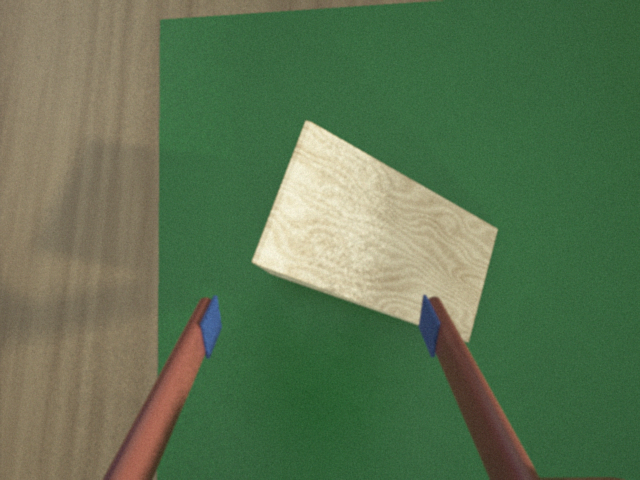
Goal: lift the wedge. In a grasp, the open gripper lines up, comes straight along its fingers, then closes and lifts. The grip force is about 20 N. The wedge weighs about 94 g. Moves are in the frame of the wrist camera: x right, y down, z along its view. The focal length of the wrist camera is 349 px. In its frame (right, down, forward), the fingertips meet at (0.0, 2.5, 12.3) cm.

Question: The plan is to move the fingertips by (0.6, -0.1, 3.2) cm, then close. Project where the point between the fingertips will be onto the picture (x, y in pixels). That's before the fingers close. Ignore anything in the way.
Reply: (333, 295)

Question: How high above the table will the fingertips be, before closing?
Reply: 1.6 cm

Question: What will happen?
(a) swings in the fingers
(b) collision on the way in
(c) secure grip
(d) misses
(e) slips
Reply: b

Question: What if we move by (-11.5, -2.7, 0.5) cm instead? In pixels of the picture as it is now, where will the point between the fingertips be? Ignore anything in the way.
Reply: (5, 234)

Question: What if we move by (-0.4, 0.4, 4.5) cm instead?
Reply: (312, 300)

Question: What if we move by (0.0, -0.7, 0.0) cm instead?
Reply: (320, 290)
